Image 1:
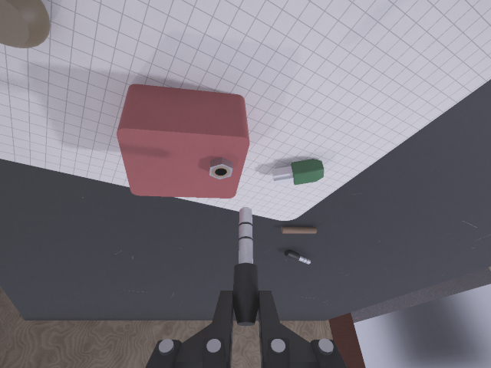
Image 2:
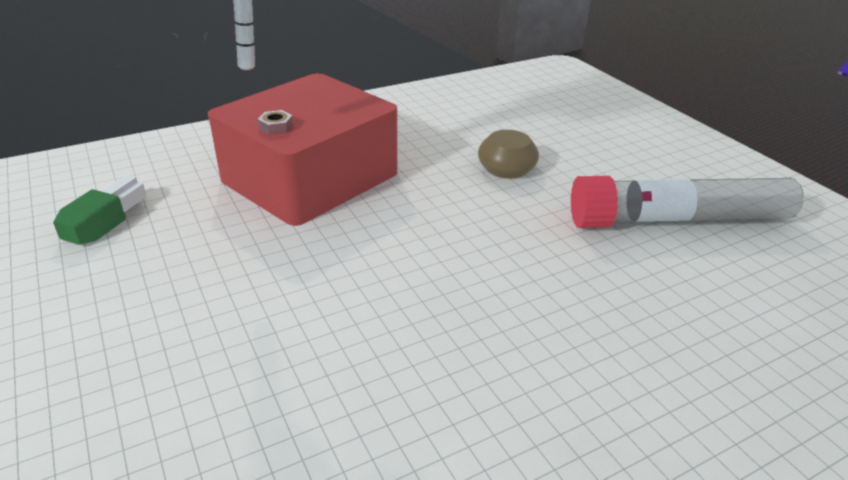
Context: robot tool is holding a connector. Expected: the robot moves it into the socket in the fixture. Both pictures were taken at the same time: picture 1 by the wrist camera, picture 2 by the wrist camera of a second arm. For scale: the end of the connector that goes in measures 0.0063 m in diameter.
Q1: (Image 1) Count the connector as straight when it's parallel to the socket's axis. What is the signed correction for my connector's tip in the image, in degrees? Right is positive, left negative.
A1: -4°

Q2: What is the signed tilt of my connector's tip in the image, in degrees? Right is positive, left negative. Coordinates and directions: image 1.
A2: 4°
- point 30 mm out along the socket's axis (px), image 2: [266, 45]
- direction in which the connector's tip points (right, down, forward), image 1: [0.00, -0.79, 0.61]
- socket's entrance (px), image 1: [220, 171]
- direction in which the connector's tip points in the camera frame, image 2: [-0.10, 0.83, 0.55]
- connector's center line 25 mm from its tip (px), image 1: [245, 256]
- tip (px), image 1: [245, 209]
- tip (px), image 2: [246, 67]
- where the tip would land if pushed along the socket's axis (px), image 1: [242, 170]

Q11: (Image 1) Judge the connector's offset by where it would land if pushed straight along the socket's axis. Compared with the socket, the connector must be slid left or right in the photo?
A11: Left

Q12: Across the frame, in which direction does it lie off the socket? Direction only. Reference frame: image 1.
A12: right
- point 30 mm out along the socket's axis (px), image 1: [222, 220]
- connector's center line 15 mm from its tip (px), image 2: [244, 27]

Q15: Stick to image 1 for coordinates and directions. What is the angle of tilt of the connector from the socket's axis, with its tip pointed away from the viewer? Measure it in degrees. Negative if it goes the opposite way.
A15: +2

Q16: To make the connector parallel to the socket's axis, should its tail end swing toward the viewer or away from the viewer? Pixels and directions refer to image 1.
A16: away
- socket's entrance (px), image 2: [275, 117]
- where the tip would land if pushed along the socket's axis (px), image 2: [255, 127]
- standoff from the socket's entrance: 24.8 mm

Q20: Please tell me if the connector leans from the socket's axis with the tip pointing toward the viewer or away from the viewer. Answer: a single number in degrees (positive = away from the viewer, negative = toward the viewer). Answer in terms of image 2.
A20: -1
